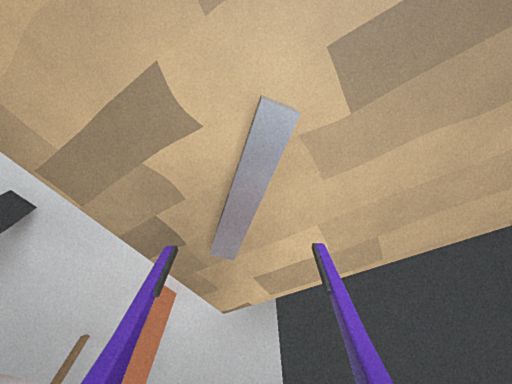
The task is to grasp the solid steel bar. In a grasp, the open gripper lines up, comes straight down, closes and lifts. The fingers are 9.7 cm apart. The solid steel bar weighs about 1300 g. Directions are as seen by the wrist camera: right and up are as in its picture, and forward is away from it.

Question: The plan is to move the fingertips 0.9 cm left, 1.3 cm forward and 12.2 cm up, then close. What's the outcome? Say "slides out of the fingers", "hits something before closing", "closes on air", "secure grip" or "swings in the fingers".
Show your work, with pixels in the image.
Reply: Open fingertips: (173, 89) and (295, 86)
Their height above the table: 1.6 cm
Way in: clear.
Between the pads: nothing. They close 0.4 cm to the side of it.
Answer: closes on air

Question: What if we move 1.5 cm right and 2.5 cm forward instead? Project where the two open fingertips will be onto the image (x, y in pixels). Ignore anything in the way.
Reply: (207, 238) and (320, 237)

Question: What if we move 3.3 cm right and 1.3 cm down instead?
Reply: (222, 265) and (356, 263)
